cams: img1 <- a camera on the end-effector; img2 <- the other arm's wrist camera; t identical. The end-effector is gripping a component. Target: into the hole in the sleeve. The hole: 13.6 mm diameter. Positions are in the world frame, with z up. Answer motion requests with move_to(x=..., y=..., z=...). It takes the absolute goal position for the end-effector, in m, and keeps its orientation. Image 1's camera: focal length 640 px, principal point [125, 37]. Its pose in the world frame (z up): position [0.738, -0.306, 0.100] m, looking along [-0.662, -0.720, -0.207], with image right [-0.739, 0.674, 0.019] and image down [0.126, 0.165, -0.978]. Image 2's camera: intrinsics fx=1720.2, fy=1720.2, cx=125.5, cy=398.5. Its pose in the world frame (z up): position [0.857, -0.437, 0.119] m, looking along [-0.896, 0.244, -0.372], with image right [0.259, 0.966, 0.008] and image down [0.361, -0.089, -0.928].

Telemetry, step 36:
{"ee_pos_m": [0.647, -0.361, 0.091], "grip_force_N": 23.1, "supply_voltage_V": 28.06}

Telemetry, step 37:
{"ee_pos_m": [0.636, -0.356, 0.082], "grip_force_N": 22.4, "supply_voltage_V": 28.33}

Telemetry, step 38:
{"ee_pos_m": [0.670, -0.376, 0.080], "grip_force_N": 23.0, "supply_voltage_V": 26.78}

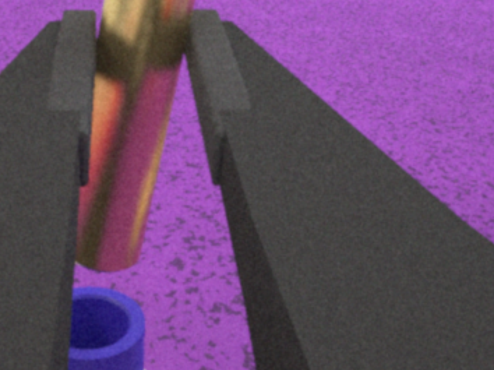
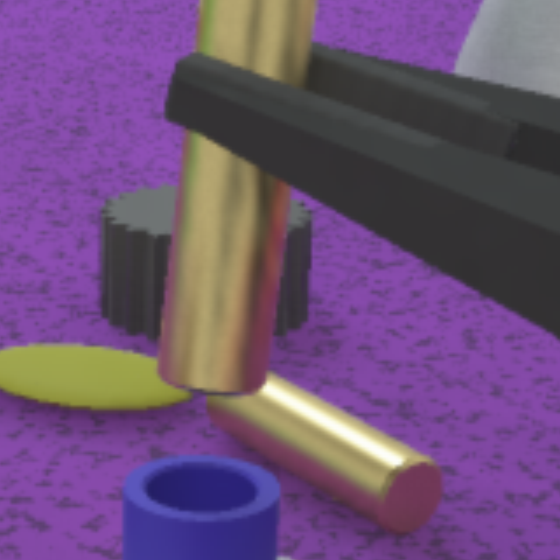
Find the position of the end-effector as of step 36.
[0.647, -0.361, 0.091]

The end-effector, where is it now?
[0.670, -0.376, 0.080]

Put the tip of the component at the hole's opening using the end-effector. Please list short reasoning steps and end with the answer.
Now at [0.670, -0.376, 0.080]
Move by [0.001, -0.001, -0.013]
x: 0.670 + 0.001 = 0.671
y: -0.376 - 0.001 = -0.377
z: 0.080 - 0.013 = 0.067
Final answer: move_to(x=0.671, y=-0.377, z=0.067)

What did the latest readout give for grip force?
23.0 N
